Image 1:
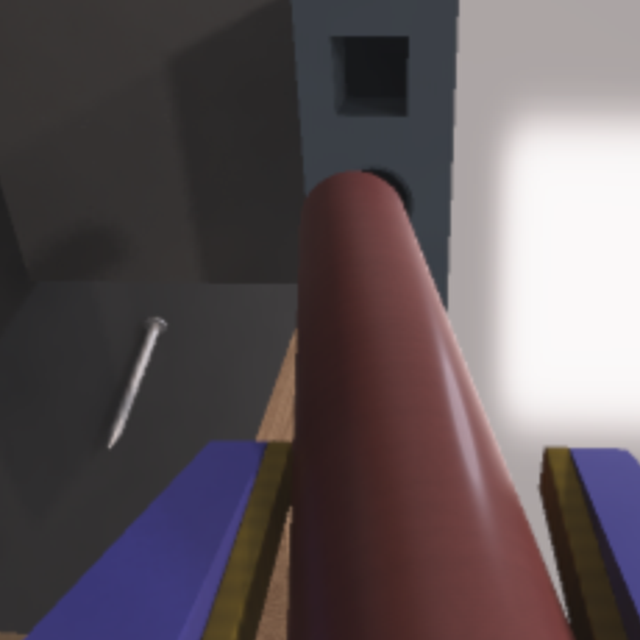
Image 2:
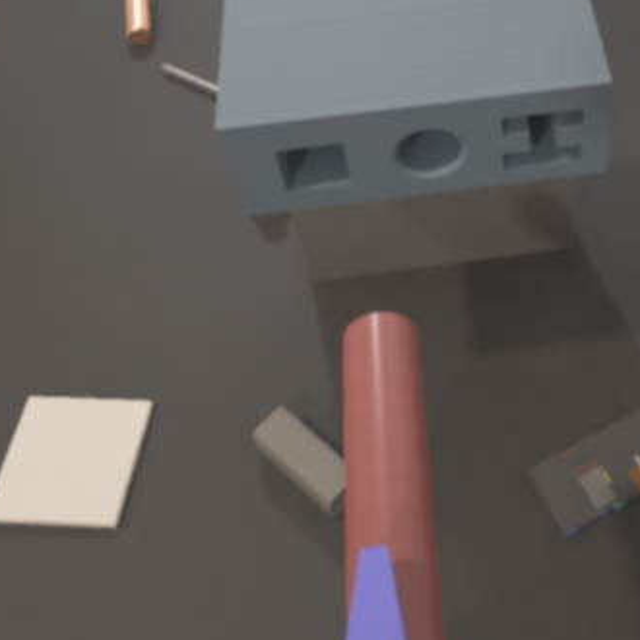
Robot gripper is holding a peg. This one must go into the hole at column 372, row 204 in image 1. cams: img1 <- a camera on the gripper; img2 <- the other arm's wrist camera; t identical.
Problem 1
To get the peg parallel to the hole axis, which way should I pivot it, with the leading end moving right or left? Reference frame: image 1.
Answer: right
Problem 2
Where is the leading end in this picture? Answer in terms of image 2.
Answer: (380, 337)
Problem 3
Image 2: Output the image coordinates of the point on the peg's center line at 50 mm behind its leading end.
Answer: (390, 527)
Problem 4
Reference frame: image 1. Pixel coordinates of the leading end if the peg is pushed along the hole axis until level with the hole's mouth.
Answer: (375, 143)
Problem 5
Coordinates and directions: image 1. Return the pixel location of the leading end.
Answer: (353, 222)
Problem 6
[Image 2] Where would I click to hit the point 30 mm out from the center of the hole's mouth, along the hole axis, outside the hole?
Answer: (438, 241)
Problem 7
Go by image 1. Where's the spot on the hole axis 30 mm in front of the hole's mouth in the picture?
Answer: (363, 248)
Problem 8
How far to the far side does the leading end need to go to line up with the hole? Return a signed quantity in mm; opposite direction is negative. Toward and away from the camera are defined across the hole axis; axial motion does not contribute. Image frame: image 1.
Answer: 16
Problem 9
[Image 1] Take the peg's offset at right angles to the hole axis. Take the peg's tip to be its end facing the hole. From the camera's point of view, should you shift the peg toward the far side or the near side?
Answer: The far side
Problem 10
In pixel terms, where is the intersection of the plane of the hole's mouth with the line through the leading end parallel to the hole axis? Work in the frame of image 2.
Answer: (370, 159)
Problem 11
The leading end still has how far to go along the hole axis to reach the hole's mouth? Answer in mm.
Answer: 57 mm
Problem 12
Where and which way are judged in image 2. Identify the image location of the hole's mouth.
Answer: (429, 154)
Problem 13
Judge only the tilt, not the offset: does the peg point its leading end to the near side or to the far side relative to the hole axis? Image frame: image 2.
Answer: far side
